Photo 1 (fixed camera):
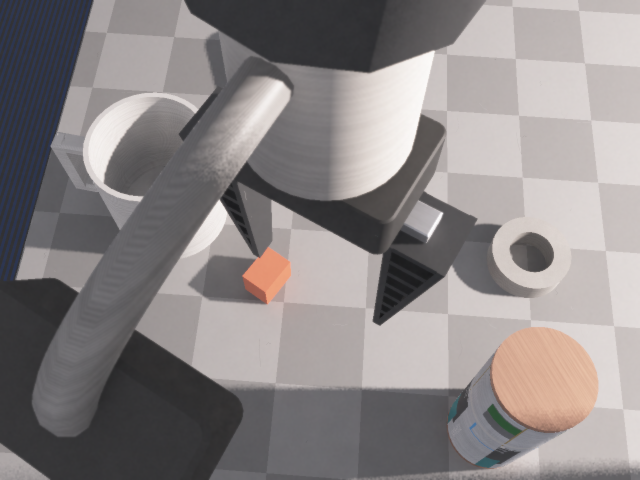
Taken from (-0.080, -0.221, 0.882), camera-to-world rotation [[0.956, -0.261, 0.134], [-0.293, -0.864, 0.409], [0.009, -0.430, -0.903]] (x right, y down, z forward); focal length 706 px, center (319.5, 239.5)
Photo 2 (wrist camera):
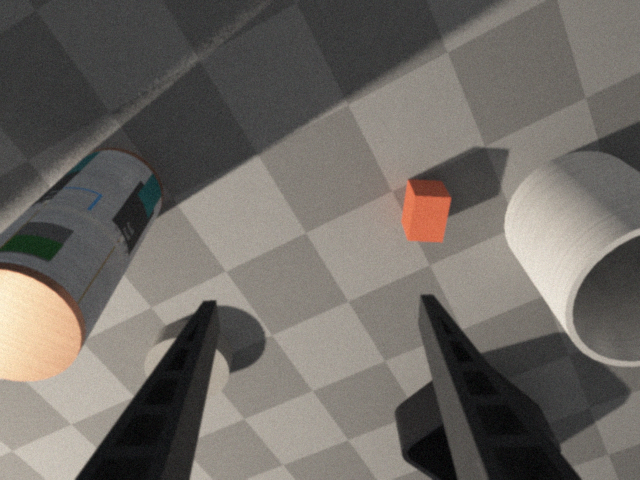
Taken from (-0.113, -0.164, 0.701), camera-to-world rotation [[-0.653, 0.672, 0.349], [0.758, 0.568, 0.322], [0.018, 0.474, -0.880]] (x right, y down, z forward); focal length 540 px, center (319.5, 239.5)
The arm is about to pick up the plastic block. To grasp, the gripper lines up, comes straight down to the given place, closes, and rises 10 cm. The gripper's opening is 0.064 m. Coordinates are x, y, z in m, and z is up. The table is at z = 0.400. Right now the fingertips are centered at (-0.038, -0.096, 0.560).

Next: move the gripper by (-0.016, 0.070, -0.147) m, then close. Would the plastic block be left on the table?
No.

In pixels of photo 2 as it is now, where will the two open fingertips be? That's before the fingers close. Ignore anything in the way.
(368, 212) and (476, 209)

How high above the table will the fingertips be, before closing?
0.013 m

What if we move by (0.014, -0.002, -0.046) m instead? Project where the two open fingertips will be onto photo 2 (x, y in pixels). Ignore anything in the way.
(210, 266) and (369, 262)

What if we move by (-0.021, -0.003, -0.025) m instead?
(258, 229) and (444, 224)
